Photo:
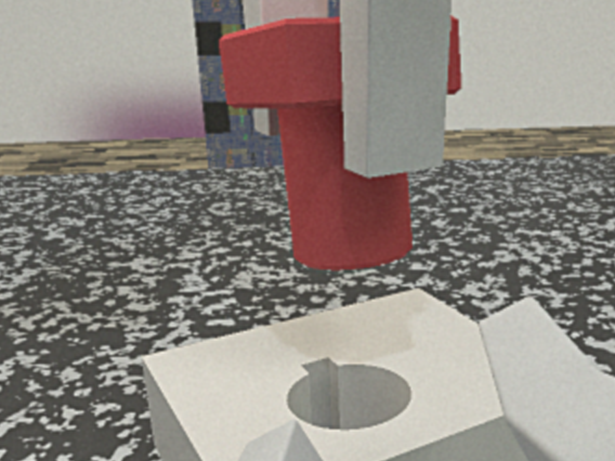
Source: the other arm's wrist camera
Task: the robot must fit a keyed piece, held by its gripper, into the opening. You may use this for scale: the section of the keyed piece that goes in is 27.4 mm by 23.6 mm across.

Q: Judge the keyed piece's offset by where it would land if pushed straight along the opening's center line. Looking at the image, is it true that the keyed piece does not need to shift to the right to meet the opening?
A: Yes
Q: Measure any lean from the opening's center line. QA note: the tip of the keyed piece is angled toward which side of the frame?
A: Right
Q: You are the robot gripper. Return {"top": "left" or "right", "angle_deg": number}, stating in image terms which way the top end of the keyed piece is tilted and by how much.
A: {"top": "left", "angle_deg": 3}
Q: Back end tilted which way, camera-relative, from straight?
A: Away from the camera.
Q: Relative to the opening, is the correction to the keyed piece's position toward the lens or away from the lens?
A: Toward the lens
